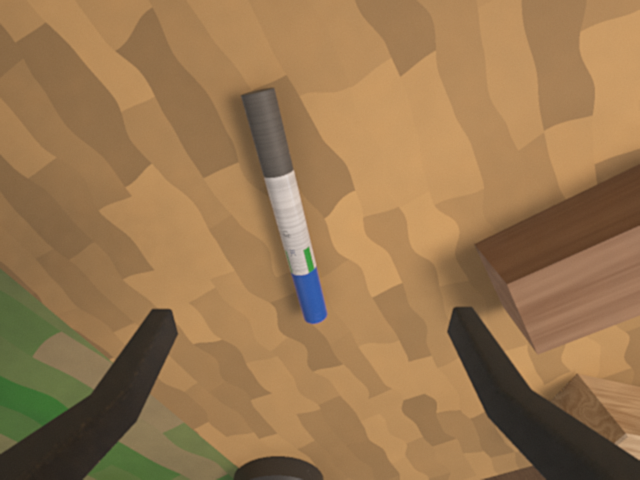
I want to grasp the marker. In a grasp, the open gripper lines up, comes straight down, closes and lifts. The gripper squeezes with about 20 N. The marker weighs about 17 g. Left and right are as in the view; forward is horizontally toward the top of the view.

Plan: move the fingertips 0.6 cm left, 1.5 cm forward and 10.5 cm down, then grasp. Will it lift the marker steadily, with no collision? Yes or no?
Yes

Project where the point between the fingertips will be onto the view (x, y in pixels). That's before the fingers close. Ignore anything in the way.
[302, 157]

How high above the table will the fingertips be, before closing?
0.7 cm
